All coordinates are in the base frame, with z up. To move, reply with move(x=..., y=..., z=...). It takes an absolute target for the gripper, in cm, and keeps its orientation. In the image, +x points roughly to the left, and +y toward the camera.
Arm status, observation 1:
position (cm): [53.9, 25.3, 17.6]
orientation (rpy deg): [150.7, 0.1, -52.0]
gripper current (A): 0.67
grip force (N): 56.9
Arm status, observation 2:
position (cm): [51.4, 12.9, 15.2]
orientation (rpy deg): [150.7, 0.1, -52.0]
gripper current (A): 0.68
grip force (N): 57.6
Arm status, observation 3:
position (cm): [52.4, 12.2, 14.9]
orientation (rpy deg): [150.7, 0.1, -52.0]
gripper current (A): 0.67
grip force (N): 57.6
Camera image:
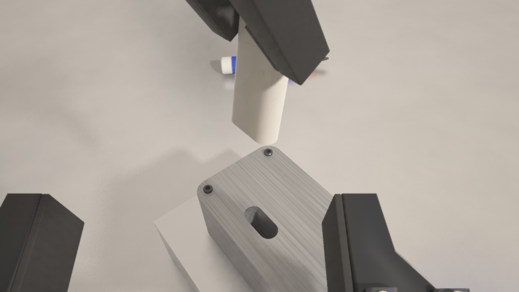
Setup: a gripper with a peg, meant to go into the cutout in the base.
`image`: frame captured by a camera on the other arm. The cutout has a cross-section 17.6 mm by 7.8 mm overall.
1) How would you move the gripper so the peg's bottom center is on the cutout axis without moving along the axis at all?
move(x=52.4, y=12.1, z=14.9)
